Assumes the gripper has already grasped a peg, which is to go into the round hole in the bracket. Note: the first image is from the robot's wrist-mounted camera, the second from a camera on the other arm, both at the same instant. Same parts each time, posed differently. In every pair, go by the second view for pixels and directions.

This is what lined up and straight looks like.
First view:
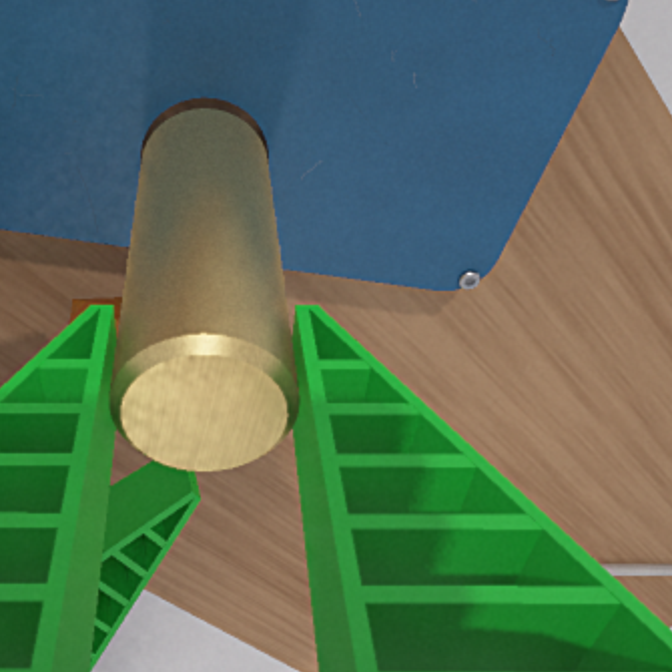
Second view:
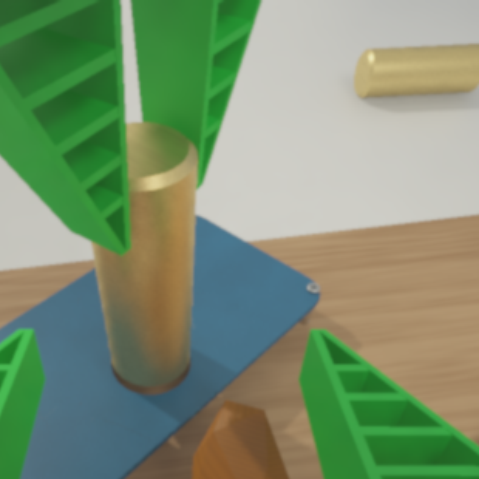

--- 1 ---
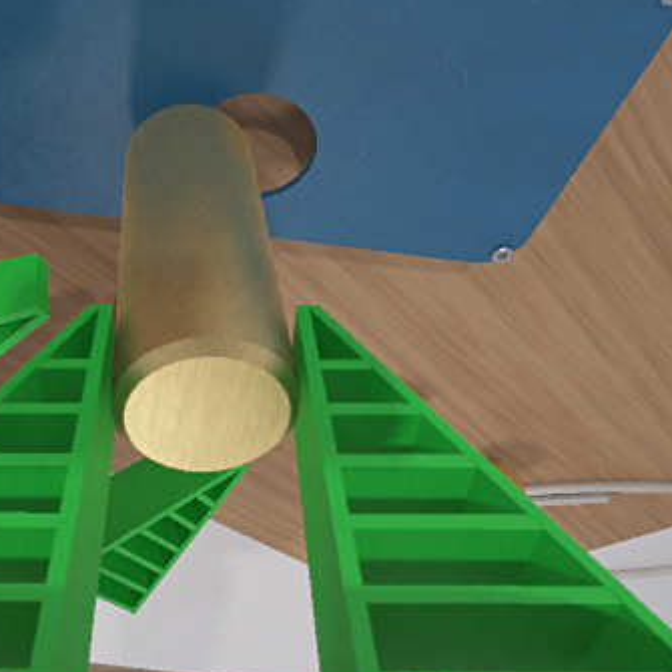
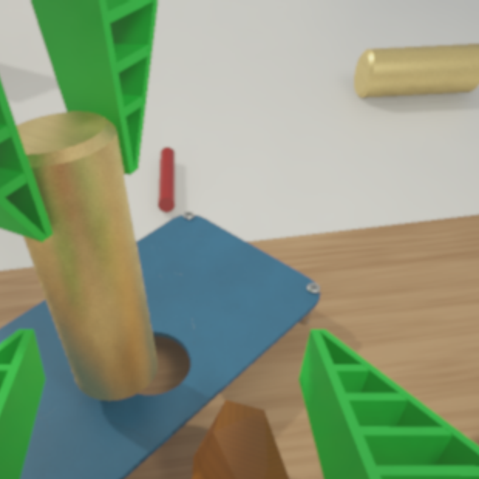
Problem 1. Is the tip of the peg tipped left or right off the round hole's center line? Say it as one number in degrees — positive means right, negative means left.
5
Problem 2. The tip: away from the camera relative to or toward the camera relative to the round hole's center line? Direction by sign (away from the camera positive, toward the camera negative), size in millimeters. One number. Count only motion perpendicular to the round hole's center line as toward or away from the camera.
-9.5
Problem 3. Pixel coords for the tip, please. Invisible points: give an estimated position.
[117, 372]

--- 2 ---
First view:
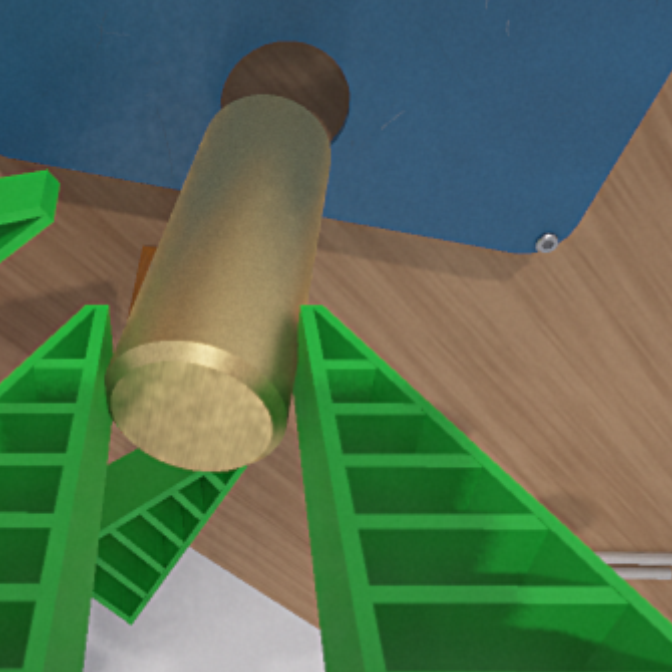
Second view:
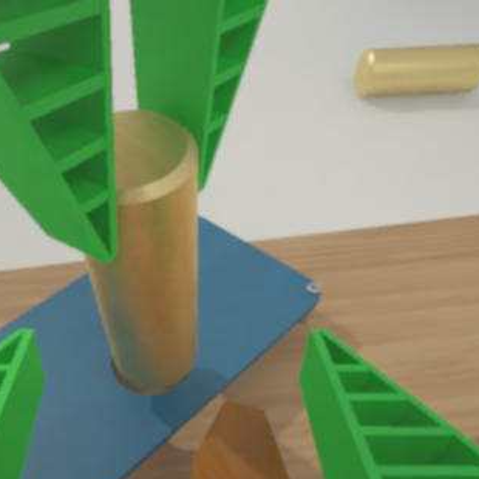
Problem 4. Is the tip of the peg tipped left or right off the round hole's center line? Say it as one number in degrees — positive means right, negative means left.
3
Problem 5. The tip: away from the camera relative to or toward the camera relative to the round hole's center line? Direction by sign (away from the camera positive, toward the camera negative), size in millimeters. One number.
-6.1
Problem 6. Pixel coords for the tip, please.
[155, 353]

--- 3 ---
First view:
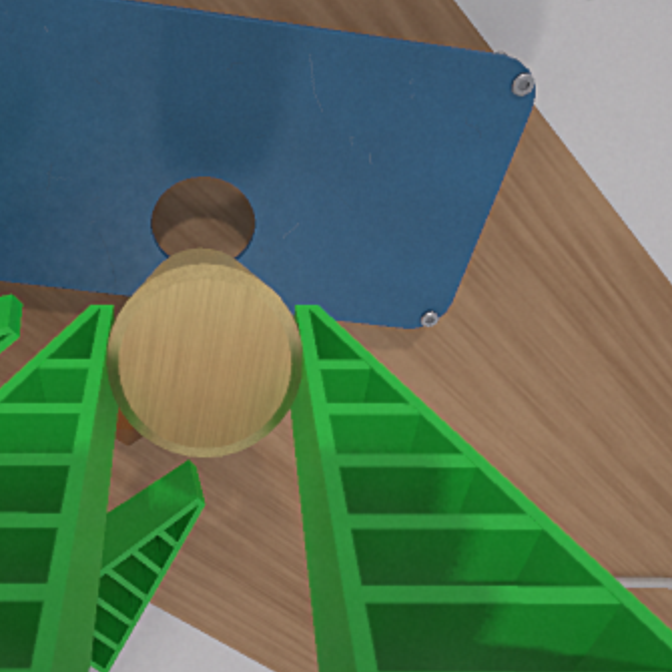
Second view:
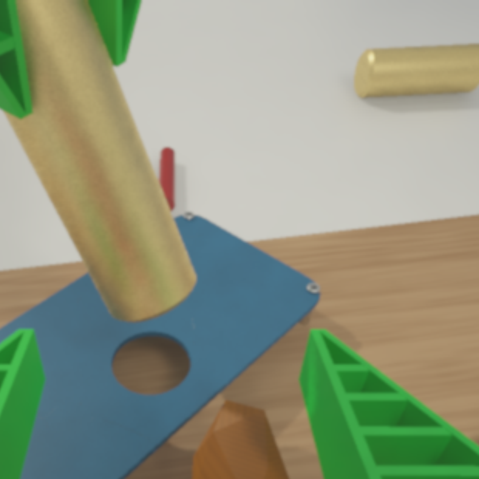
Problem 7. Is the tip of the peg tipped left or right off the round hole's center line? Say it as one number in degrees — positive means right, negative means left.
20
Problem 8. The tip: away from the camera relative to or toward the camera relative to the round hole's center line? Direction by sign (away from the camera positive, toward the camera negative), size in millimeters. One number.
-2.8
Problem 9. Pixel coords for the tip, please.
[154, 298]

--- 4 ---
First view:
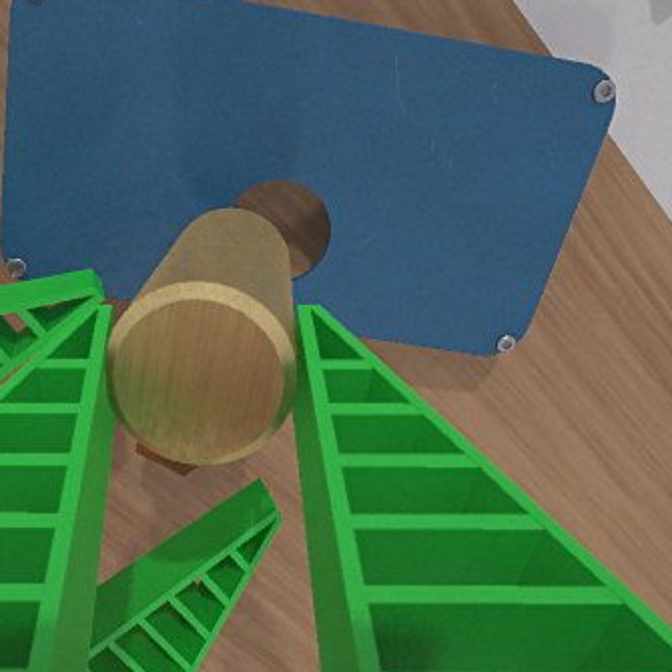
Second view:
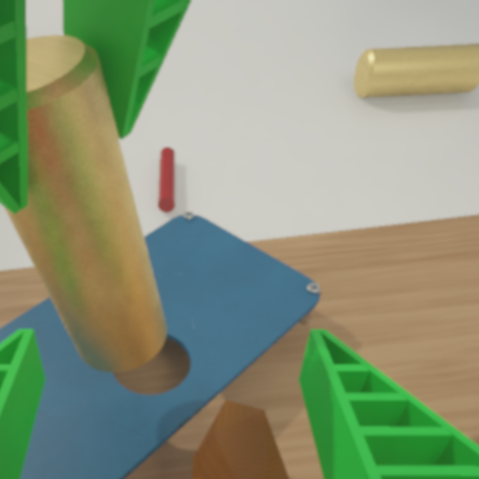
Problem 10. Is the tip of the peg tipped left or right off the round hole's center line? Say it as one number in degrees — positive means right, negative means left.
9
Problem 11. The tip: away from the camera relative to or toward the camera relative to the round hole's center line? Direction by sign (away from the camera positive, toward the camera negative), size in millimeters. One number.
-10.4
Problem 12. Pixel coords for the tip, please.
[123, 339]

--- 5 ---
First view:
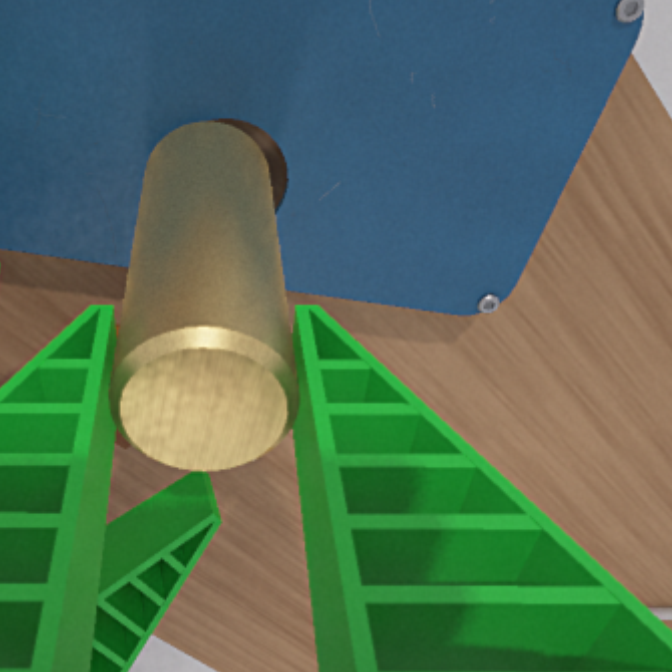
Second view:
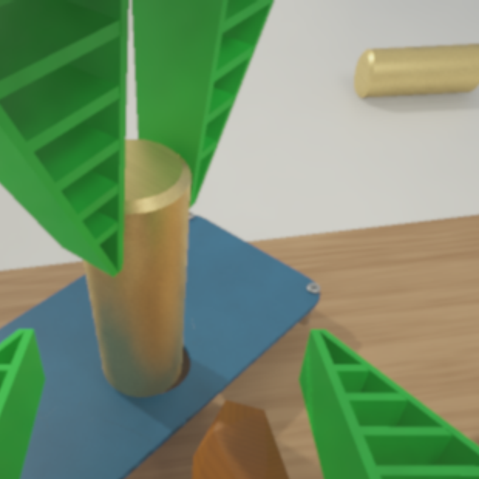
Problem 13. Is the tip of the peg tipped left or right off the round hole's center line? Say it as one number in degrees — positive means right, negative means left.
-1
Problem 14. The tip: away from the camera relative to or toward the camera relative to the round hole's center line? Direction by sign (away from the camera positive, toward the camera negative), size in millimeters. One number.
-2.5
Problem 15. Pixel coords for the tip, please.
[142, 366]
